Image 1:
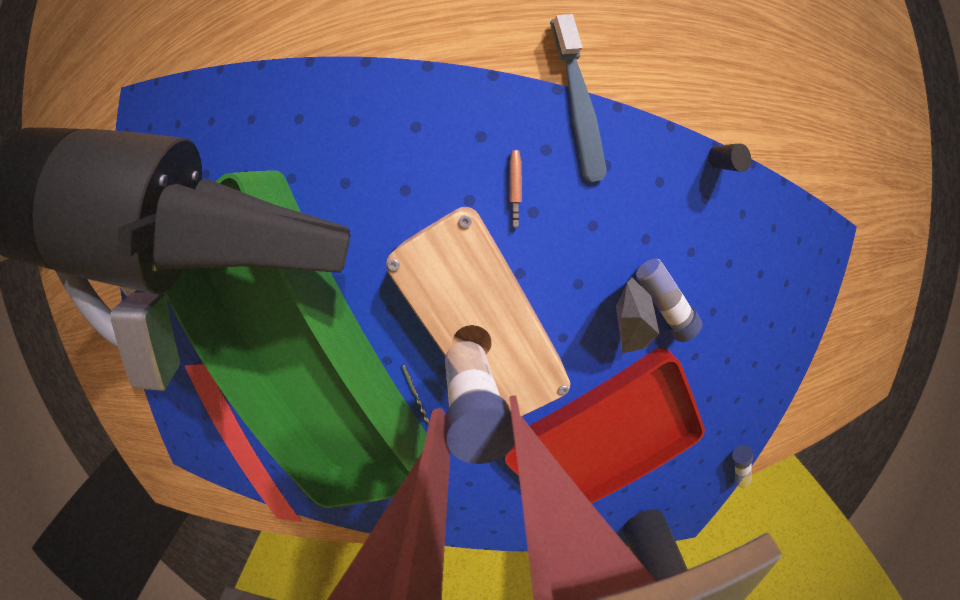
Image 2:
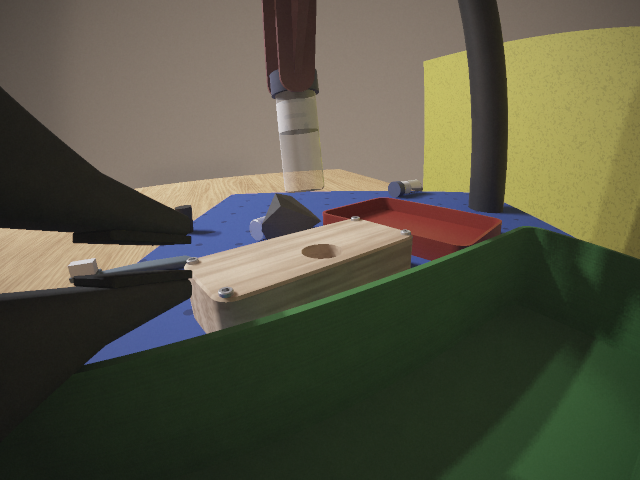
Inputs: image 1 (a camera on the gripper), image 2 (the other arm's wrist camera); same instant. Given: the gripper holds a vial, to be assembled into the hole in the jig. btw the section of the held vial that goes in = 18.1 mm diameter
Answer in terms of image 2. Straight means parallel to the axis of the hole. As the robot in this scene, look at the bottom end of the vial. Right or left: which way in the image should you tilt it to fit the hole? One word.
left
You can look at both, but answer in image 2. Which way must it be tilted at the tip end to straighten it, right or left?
left
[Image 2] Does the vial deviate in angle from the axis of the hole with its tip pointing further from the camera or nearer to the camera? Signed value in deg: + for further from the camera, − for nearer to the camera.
-7
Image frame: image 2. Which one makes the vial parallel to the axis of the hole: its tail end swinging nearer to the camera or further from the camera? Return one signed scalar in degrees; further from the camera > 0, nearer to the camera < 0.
-7
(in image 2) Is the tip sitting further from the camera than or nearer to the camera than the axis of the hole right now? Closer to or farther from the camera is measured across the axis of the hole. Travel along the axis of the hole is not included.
nearer
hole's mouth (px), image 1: (472, 343)
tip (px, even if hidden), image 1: (465, 359)
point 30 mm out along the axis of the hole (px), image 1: (471, 373)
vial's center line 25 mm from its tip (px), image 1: (471, 388)
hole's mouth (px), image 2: (322, 250)
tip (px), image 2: (305, 190)
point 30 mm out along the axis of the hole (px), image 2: (320, 190)
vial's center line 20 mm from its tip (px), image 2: (300, 147)
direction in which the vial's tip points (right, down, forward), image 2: [0.10, 0.97, 0.22]
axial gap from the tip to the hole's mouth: 30.7 mm
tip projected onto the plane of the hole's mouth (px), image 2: (307, 253)
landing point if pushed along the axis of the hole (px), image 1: (467, 329)
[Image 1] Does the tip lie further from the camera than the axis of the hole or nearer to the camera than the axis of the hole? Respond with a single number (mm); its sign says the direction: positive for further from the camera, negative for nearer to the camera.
-7.5
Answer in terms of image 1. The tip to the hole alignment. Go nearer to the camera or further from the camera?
further
